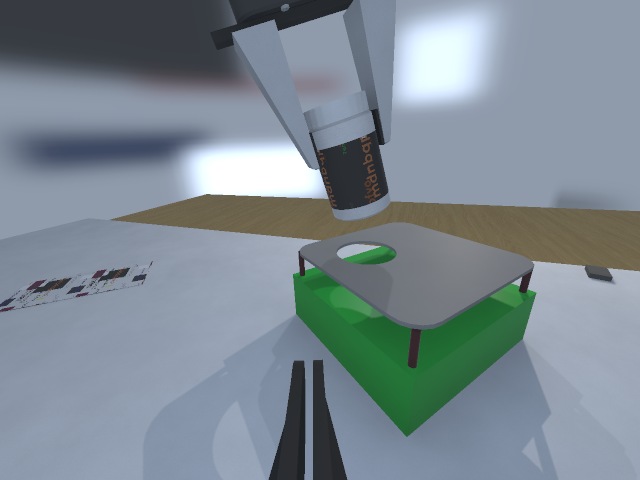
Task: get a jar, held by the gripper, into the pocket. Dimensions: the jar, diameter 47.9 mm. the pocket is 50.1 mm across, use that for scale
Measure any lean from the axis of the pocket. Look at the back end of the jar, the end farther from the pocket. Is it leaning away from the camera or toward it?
Toward it
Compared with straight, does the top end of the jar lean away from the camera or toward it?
toward
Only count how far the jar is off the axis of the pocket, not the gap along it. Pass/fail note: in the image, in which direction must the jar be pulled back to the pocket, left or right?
Right
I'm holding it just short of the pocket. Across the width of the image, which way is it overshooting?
To the left.
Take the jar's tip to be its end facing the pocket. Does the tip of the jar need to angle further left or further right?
Further left
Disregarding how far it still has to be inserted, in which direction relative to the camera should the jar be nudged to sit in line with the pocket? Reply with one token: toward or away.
toward
